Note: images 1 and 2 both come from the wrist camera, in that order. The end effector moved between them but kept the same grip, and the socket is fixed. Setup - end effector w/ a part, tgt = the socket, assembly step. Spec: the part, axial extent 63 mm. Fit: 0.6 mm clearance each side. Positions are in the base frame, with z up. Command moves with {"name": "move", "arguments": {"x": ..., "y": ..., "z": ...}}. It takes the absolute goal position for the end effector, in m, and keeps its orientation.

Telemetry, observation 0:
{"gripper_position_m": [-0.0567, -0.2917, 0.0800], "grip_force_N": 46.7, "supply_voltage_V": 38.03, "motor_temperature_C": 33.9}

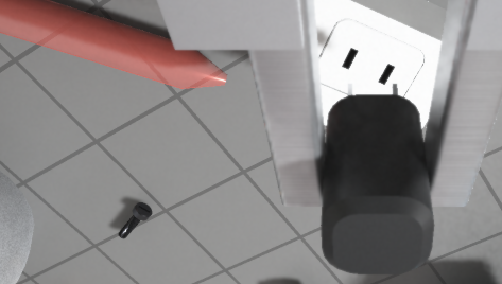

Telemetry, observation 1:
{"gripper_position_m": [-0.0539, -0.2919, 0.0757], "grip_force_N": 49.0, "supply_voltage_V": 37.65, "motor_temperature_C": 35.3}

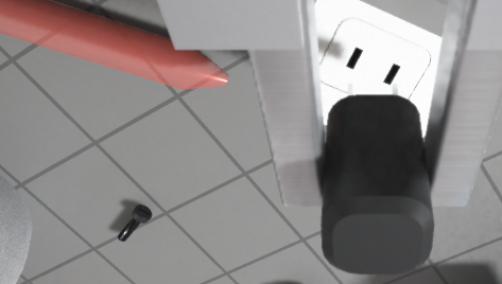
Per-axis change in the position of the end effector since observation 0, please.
[0.0028, -0.0002, -0.0043]

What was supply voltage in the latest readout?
37.65 V
